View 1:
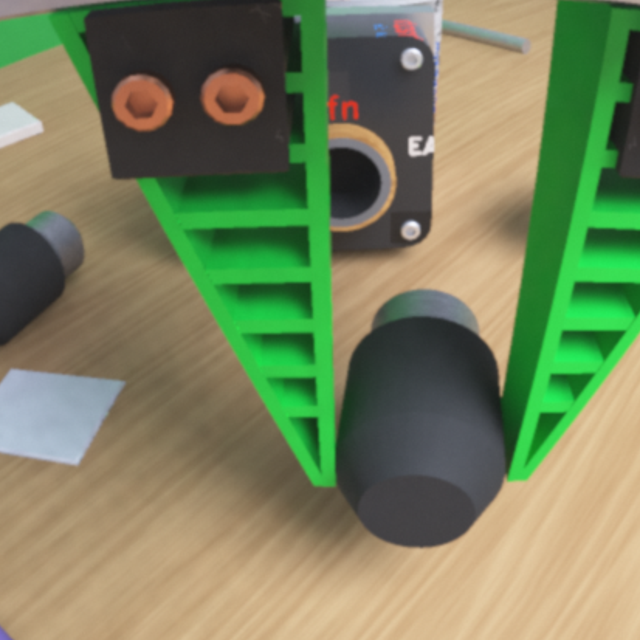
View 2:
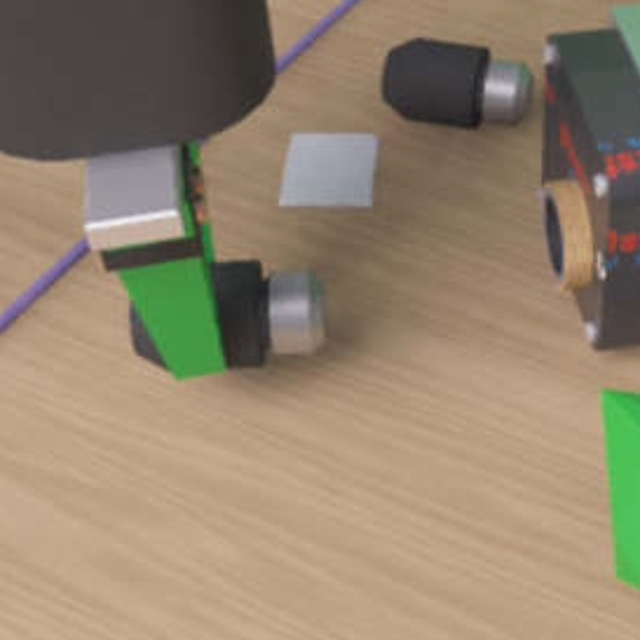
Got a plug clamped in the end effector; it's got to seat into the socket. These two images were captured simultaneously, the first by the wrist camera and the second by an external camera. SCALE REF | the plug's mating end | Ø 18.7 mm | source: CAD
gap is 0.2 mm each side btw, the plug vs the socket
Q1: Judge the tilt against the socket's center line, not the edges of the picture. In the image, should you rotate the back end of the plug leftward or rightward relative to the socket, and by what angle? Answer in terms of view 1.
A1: Rightward, 7°
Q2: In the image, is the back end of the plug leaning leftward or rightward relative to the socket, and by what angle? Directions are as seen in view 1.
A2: Leftward, 7°
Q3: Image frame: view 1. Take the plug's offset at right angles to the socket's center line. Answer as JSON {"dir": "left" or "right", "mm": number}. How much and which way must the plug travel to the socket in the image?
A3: {"dir": "left", "mm": 14.3}
